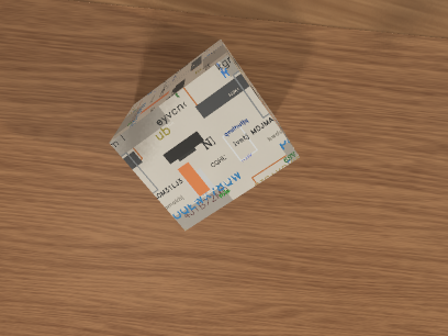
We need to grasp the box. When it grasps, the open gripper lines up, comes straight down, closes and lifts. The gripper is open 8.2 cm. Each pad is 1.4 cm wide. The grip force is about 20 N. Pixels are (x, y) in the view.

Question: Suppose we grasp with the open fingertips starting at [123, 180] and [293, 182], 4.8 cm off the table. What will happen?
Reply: It slips out as the fingers close.
